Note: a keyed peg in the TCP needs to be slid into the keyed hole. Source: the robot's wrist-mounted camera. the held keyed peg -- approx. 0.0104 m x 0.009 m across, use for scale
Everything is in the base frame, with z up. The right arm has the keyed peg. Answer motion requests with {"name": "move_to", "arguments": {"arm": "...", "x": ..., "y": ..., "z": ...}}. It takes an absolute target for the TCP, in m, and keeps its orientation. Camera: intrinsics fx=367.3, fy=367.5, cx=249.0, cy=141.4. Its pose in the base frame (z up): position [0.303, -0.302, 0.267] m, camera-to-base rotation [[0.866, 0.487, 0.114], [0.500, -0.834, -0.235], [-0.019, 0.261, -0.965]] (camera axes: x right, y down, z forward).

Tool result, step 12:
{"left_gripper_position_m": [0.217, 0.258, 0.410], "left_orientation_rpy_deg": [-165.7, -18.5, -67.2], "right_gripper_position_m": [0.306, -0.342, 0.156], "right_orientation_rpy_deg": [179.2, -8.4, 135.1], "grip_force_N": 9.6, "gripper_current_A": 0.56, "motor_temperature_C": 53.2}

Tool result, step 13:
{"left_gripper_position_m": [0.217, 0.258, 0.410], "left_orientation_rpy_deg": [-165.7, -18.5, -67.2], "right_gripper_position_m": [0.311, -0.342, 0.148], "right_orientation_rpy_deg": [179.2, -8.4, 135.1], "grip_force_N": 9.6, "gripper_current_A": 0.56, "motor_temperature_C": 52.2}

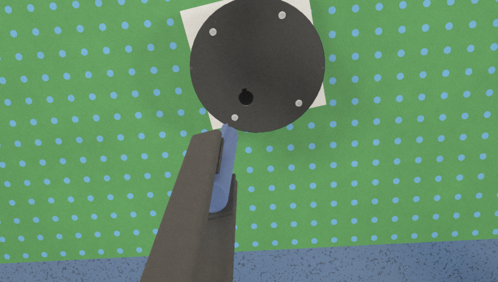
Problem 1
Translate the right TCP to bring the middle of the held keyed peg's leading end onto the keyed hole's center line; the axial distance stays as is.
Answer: {"name": "move_to", "arguments": {"arm": "right", "x": 0.317, "y": -0.338, "z": 0.148}}
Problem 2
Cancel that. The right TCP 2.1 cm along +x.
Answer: {"name": "move_to", "arguments": {"arm": "right", "x": 0.332, "y": -0.342, "z": 0.148}}
